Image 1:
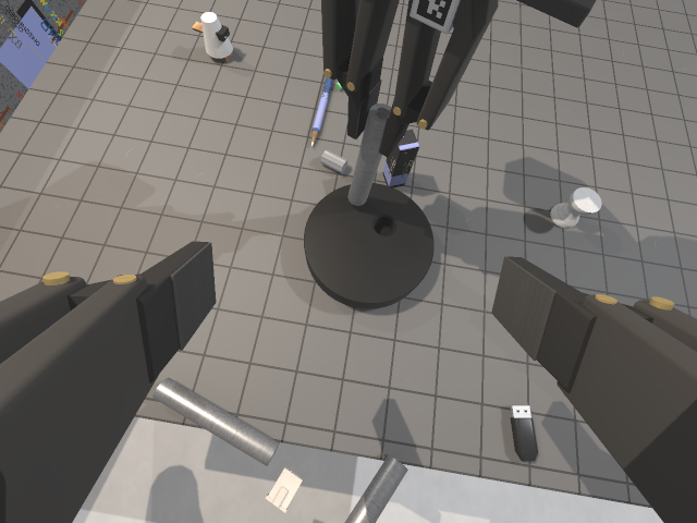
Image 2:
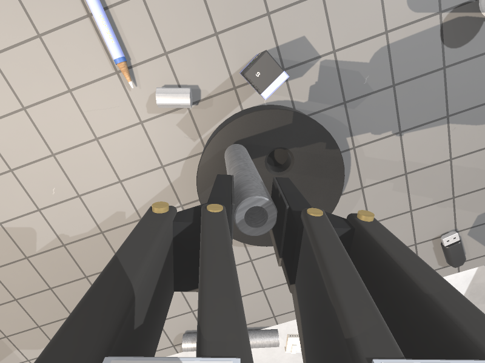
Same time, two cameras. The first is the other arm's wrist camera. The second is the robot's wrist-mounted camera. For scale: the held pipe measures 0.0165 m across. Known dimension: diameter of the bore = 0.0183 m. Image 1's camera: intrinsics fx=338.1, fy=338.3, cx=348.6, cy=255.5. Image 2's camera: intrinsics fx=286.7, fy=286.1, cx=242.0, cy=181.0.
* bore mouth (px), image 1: (384, 225)
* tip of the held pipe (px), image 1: (357, 197)
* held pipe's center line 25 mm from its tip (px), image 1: (362, 181)
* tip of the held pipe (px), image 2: (236, 155)
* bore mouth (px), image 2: (279, 161)
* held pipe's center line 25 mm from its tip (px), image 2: (239, 165)
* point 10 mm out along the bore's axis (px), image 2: (281, 165)
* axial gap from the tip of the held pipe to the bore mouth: 9 mm
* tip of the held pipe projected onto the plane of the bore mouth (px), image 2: (236, 152)
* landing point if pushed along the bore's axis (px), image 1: (356, 202)
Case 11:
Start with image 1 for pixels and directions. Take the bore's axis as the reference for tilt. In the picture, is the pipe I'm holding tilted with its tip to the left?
Yes
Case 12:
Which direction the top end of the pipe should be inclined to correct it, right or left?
It should be inclined to the left.
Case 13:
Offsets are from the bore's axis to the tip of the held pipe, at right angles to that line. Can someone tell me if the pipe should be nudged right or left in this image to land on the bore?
It should be nudged right.
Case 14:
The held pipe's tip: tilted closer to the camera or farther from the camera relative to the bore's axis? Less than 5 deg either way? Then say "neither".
neither
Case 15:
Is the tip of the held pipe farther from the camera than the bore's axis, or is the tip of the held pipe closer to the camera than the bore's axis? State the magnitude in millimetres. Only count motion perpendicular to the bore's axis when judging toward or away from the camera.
15 mm farther
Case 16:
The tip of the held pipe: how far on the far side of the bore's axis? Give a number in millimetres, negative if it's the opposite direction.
15
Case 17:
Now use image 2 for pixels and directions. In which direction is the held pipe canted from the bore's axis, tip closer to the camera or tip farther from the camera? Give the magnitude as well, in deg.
2 deg farther
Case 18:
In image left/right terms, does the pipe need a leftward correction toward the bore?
No
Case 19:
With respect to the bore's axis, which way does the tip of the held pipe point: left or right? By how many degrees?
4 deg left
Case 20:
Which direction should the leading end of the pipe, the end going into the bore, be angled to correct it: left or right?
right
